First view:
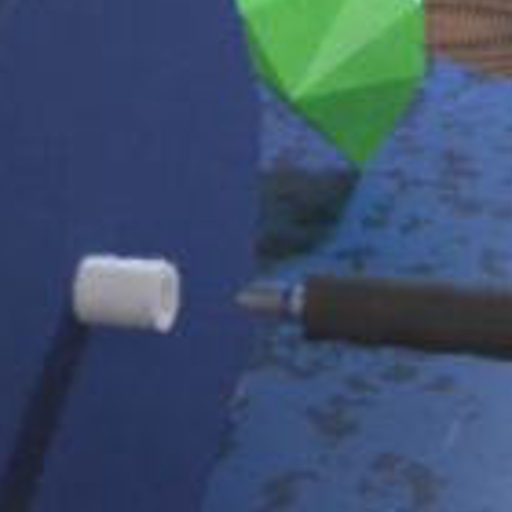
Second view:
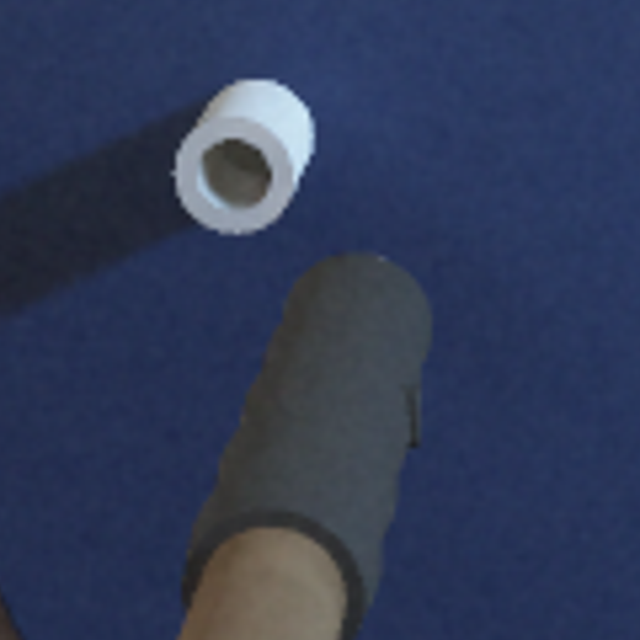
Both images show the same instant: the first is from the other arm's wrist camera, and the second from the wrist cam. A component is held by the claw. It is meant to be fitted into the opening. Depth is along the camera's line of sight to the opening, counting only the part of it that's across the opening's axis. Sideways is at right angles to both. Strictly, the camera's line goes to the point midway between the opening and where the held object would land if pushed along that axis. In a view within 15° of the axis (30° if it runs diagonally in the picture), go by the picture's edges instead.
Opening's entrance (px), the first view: [166, 296]
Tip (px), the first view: [240, 298]
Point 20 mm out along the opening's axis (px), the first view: [339, 312]
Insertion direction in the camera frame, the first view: [-0.94, -0.12, 0.31]
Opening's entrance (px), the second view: [234, 175]
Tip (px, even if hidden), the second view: [372, 276]
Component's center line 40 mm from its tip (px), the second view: [279, 574]
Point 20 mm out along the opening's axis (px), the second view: [175, 278]
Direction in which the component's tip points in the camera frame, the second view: [0.08, -0.16, 0.98]
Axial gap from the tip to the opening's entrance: 0.0055 m
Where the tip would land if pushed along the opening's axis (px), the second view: [381, 247]
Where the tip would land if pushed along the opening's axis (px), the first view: [196, 294]
